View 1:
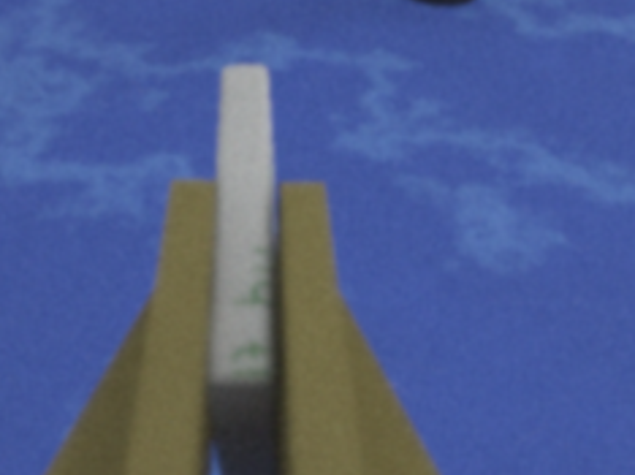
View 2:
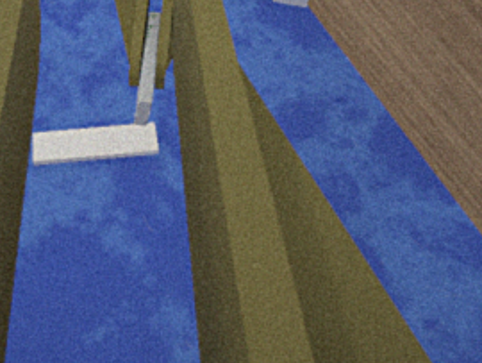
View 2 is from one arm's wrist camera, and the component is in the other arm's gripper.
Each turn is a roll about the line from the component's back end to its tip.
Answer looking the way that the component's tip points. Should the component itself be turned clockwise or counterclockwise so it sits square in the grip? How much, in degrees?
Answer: Clockwise, 4.5°

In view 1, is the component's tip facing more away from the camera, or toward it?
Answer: Away
